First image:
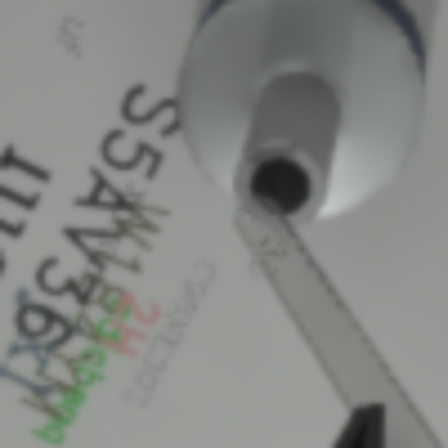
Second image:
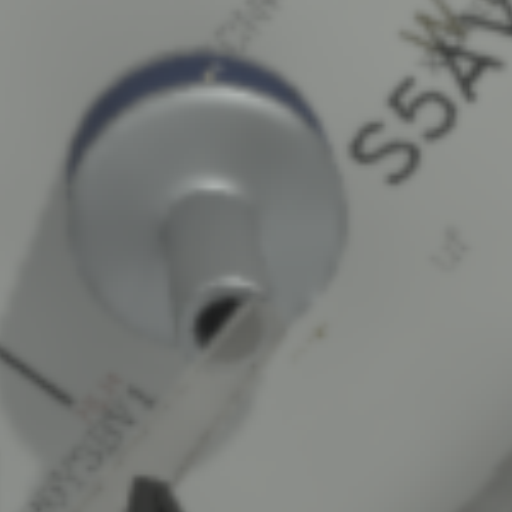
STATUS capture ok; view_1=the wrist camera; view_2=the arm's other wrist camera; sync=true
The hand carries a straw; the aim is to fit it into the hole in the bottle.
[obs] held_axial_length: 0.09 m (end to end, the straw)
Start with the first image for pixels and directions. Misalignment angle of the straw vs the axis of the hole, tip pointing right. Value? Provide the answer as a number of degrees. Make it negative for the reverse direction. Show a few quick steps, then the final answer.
Tip at (256, 217)
50 mm back along its center line: (371, 393)
If it were straight, that would be at (210, 395)
The difference has a component of 156.0 px right
At about 9.09 px/mm, that's 156.0 / 9.09 = 17.2 mm
Its tail end leans asin(17.2 / 50) = 20° that way, so its tip points left
Answer: -20
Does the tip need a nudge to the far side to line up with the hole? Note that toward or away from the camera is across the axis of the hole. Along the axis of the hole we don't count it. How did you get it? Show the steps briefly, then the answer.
The first image: tip at (256, 217), hole at (280, 186)
The second image: tip at (259, 326), hole at (228, 330)
Let g be the gap along the axis, d the offset away from the first image's camera, and s the offset to the right in the first image
s ≈ -2.1 mm
In the first image it looks 4.7 mm out along the axis: 0.38 g + 0.93 d + 0.01 s = 4.7
In the second image it looks 0.2 mm out along the axis: 0.43 g - 0.73 d - 0.53 s = 0.2
Solving: g = 3.8 mm, d = 3.5 mm
Answer: no
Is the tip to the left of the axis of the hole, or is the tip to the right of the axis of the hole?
left
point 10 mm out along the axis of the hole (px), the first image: (273, 215)
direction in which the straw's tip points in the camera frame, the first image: [-0.35, -0.26, 0.90]
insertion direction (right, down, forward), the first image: [0.00, -0.25, 0.97]
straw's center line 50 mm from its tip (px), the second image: (134, 487)
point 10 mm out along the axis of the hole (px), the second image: (235, 366)
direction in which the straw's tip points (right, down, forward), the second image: [0.34, -0.15, 0.93]
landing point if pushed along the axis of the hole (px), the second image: (256, 312)
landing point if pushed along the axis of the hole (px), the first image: (259, 206)
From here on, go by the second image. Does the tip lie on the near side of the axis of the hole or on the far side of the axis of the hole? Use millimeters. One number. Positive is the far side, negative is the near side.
-1.5
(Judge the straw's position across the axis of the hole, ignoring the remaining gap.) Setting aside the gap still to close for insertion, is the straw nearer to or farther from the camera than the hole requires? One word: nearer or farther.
nearer
